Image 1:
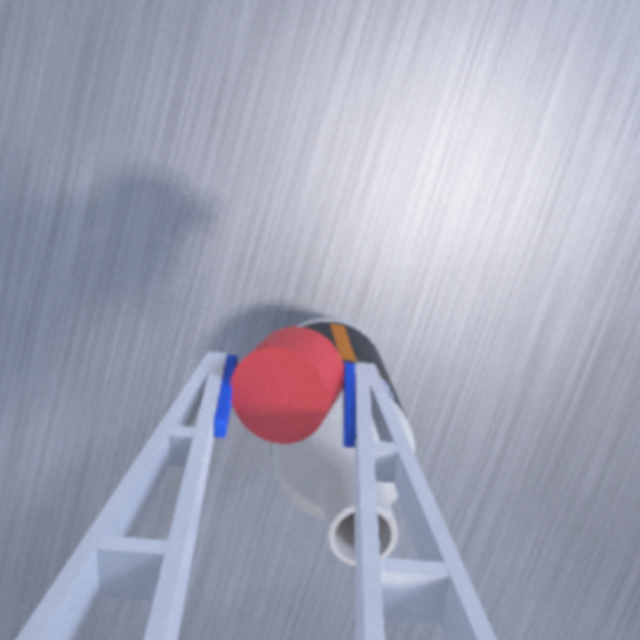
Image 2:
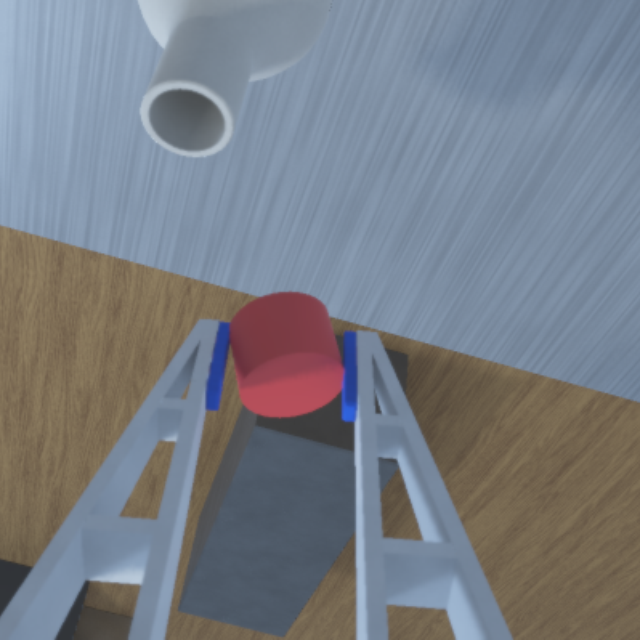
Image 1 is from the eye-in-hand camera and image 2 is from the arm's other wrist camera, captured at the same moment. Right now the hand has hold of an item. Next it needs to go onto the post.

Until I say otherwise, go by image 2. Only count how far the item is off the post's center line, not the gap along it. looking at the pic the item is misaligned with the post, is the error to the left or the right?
to the right
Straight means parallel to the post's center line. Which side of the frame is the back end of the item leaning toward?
Right
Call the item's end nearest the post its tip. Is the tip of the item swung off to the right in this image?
No.
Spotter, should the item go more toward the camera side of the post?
Yes
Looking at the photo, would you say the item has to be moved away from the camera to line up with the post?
No
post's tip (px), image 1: (363, 536)
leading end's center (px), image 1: (298, 371)
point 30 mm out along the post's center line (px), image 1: (383, 623)
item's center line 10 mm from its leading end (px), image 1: (284, 389)
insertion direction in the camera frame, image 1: [-0.04, -0.26, 0.96]
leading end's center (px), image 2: (278, 324)
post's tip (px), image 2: (186, 121)
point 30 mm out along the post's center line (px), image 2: (139, 255)
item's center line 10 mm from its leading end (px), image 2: (288, 367)
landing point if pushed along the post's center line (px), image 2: (283, 298)
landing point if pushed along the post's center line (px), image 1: (297, 360)
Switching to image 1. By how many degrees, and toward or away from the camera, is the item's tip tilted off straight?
5 degrees, away from the camera.
